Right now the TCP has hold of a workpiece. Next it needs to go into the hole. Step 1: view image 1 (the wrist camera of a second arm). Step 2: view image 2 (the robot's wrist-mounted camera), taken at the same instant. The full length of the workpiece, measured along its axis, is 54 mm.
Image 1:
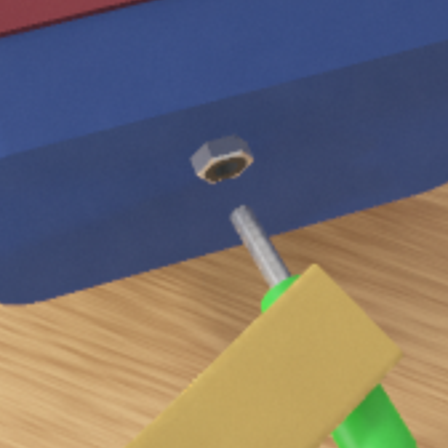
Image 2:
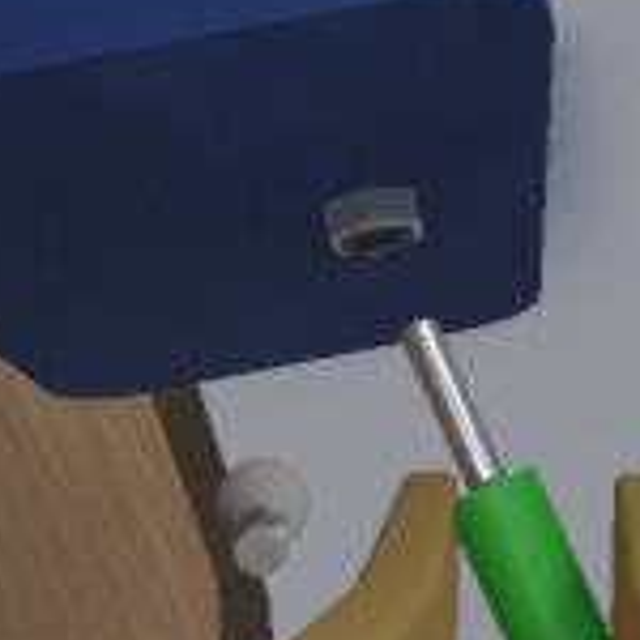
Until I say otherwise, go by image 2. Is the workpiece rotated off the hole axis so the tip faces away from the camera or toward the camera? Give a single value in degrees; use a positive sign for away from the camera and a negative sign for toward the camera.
-5

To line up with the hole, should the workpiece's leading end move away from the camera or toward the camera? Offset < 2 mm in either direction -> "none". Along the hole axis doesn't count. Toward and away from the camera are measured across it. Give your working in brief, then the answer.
Image 2: tip at [414, 321], hole at [377, 239]
Image 1: tip at [239, 211], hole at [225, 168]
Let g be the gap along the axis, d the offset away from image 2's camera, and s the offset to the right in image 2
s ≈ 2.1 mm
In image 2 it looks 8.6 mm out along the axis: 0.95 g + 0.3 d = 8.6
In image 1 it looks -0.4 mm across the axis (right is positive): 0.97 d + 0.24 s = -0.4
Solving: g = 9.3 mm, d = -0.9 mm
Final answer: none

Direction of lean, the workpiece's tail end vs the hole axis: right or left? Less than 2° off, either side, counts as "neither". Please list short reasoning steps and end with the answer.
Tip at [414, 321]
30 mm back along its center line: [539, 596]
If it were straight, that would be at [473, 616]
The difference has a component of 69.1 px right
At about 10.16 px/mm, that's 69.1 / 10.16 = 6.8 mm
Its tail end leans asin(6.8 / 30) = 13° that way, so its tip points left
Final answer: right

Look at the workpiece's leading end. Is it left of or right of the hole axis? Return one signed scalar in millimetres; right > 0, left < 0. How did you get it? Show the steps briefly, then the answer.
Tip at [414, 321], hole at [377, 239]
Gap along the axis ≈ 9.3 mm
Pushed straight in, it lands at [397, 232]
Its miss has a component of 20.8 px right
Scale that way ≈ 9.97 px/mm
Offset = 20.8 / 9.97 = 2.1 mm
Final answer: 2.1
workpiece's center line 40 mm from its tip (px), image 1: [359, 415]
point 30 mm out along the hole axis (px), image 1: [287, 329]
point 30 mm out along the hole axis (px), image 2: [434, 529]
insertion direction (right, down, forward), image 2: [-0.20, -0.97, 0.12]
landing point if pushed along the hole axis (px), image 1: [221, 164]

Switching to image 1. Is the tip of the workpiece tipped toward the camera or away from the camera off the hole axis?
away

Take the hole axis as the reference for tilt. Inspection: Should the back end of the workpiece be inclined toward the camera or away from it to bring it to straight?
The back end should be inclined 12° away from the camera.

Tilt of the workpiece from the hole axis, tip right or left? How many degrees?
left, 8°
